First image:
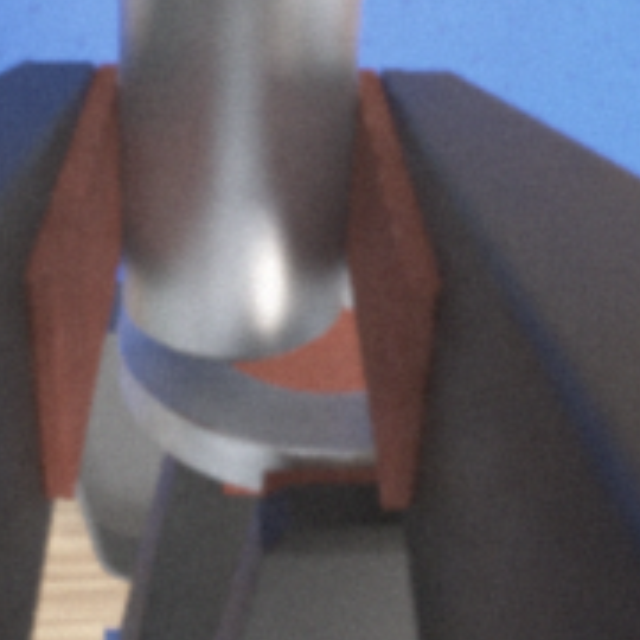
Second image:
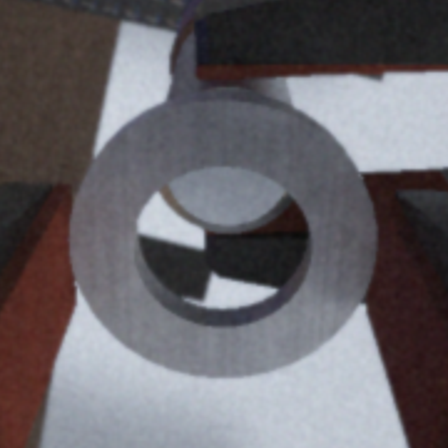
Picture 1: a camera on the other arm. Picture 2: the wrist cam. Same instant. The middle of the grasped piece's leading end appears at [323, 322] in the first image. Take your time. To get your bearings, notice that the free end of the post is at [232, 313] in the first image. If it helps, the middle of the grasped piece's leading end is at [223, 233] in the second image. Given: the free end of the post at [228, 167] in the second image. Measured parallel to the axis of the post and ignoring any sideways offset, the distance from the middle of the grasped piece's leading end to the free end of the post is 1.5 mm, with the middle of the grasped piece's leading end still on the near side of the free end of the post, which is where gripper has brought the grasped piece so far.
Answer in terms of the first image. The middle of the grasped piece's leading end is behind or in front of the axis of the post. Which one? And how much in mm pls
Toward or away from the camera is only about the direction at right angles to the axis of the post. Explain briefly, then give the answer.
The first image: leading end at [323, 322], post at [232, 313]
The second image: leading end at [223, 233], post at [228, 167]
Let g be the gap along the axis, d the offset away from the first image's camera, and s the offset to the right in the first image
s ≈ 8.2 mm
In the first image it looks 0.7 mm out along the axis: 0.84 g - 0.55 d + 0.03 s = 0.7
In the second image it looks -0.5 mm across the axis (right is positive): -1.0 d + 0.09 s = -0.5
Solving: g = 1.4 mm, d = 1.2 mm
Answer: 1.2 mm behind

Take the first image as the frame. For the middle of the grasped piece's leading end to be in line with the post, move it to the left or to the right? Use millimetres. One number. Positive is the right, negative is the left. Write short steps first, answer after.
Leading end at [323, 322], post at [232, 313]
Gap along the axis ≈ 1.5 mm
Pushed straight on, it lands at [324, 309]
Its miss has a component of 91.6 px to the right
Scale that way ≈ 11.17 px/mm
Offset = 91.6 / 11.17 = 8.2 mm
Answer: -8.2
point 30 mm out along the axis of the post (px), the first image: [226, 550]
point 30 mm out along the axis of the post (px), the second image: [226, 282]
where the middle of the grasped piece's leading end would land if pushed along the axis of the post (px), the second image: [223, 229]
